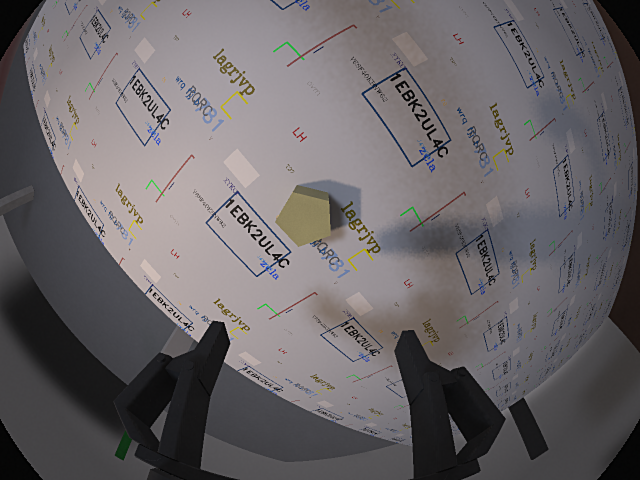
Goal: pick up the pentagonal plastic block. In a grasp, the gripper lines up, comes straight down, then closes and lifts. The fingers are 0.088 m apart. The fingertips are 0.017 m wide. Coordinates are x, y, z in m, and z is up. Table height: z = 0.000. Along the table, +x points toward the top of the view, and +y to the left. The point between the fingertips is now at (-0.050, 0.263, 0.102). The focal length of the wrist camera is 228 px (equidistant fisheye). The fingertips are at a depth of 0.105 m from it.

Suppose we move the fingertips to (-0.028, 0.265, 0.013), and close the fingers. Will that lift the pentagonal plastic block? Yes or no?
Yes

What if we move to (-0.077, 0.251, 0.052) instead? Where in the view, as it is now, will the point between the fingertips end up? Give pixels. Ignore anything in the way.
(332, 314)

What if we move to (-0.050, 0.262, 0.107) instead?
(313, 350)

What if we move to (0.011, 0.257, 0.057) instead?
(325, 195)

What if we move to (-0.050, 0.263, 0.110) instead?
(312, 354)

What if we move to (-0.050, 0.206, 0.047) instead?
(395, 278)

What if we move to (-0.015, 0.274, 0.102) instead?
(283, 286)

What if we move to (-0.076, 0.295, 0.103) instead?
(259, 368)

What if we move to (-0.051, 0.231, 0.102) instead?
(376, 342)
